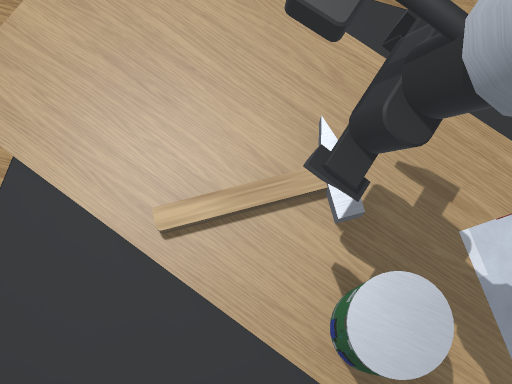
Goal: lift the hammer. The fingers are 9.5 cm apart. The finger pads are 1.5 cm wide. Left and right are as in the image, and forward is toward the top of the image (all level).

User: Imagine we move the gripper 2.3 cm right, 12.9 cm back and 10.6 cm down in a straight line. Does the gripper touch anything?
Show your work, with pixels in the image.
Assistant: Path of the gripper's tip: [354, 108] to [369, 311]
Height above the table: 15.7 cm to 5.1 cm
After 9.7 cm, a finger hits the can at [351, 302].
Answer: Yes.
